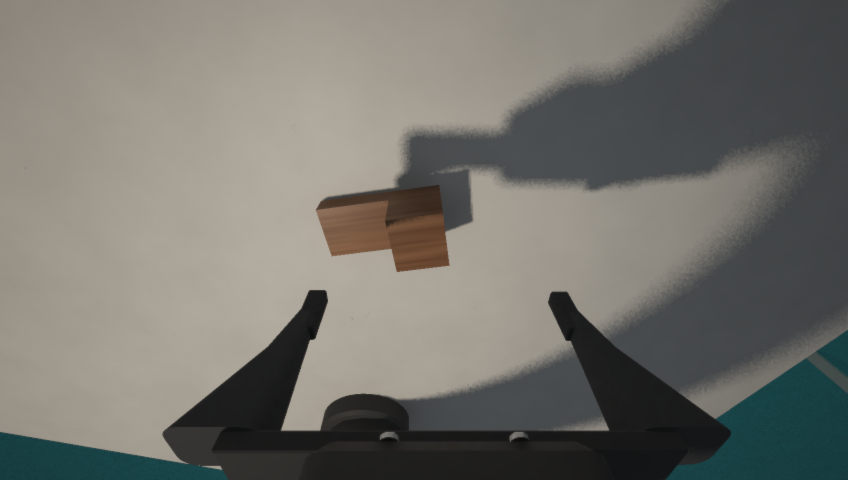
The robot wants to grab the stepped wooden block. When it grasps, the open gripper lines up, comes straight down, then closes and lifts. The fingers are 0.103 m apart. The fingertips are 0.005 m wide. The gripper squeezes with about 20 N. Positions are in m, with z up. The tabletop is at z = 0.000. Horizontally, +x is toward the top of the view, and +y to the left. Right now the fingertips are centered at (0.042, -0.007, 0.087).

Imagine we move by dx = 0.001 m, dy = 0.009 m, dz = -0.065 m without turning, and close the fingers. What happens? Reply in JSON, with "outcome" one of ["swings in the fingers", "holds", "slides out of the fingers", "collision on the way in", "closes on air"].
{"outcome": "holds"}
